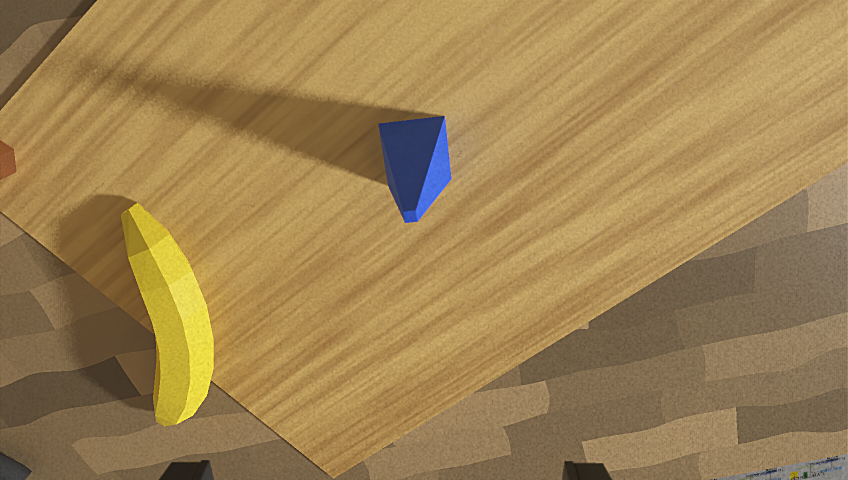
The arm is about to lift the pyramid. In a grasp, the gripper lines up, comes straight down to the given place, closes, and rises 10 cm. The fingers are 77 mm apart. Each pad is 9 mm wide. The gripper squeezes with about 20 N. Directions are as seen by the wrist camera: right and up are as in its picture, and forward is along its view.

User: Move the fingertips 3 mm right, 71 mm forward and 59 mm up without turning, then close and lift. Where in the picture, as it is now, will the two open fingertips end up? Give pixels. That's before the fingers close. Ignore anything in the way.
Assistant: [299, 220] and [522, 219]

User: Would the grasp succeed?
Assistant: Yes.
